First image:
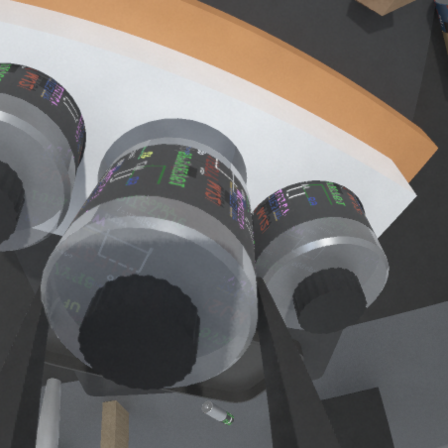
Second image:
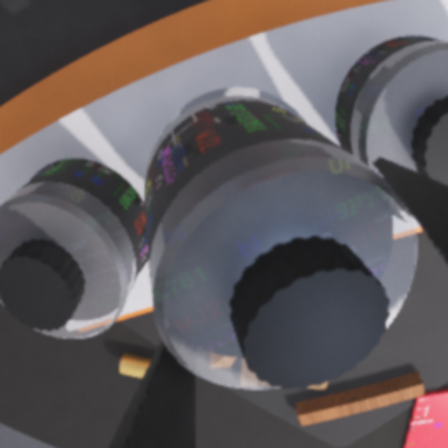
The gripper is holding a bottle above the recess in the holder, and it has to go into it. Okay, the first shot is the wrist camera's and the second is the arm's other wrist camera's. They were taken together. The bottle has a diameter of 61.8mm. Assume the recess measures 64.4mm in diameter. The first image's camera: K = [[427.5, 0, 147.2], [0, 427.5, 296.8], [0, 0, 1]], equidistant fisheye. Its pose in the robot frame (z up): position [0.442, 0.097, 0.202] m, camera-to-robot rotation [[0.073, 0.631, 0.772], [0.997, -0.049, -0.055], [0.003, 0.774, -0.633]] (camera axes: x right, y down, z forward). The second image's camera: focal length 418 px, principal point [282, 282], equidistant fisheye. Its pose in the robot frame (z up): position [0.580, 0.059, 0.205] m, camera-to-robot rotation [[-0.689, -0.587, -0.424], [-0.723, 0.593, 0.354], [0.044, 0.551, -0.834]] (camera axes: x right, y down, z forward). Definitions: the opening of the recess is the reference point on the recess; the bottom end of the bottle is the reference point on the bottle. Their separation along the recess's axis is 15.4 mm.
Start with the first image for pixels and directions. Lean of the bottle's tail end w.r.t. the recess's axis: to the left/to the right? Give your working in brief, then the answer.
Leading end at [173, 209]
50 mm back along its center line: [154, 281]
If it were straight, that would be at [180, 307]
The difference has a component of 23.9 px to the left
At about 3.17 px/mm, that's 23.9 / 3.17 = 7.5 mm
Its tail end leans asin(7.5 / 50) = 9° that way, so its leading end points to the right
Answer: Left
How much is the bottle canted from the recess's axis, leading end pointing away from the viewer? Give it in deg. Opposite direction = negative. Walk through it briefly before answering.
Leading end at [173, 209]
50 mm back along its center line: [154, 281]
If it were straight, that would be at [180, 307]
The difference has a component of 22.4 px toward the viewer
At about 2.02 px/mm, that's 22.4 / 2.02 = 11.1 mm
Its tail end leans asin(11.1 / 50) = 13° that way, so its leading end points away from the viewer
Answer: 13
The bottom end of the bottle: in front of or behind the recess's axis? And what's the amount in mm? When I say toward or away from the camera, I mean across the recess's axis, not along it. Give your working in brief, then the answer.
The first image: leading end at [173, 209], recess at [172, 184]
The second image: leading end at [233, 181], recess at [237, 170]
Let g be the gap along the axis, d the offset away from the first image's camera, and s the offset to the right in the first image
s ≈ -0.3 mm
In the first image it looks 9.8 mm out along the axis: 0.58 g + 0.81 d = 9.8
In the second image it looks 4.1 mm out along the axis: 0.32 g - 0.52 d + 0.8 s = 4.1
Solving: g = 15.4 mm, d = 1.1 mm
Answer: Behind, 1.1 mm
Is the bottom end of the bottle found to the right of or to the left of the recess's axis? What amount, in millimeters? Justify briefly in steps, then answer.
Leading end at [173, 209], recess at [172, 184]
Gap along the axis ≈ 15.4 mm
Pushed straight in, it lands at [172, 186]
Its miss has a component of 0.7 px to the left
Scale that way ≈ 2.33 px/mm
Offset = 0.7 / 2.33 = 0.3 mm
Answer: Left, 0.3 mm
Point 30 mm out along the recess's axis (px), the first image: [176, 231]
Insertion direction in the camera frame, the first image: [0.00, -0.77, 0.63]
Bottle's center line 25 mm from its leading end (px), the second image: [250, 212]
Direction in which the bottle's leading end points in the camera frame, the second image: [-0.31, -0.56, 0.77]
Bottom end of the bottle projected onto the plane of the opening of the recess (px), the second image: [235, 168]
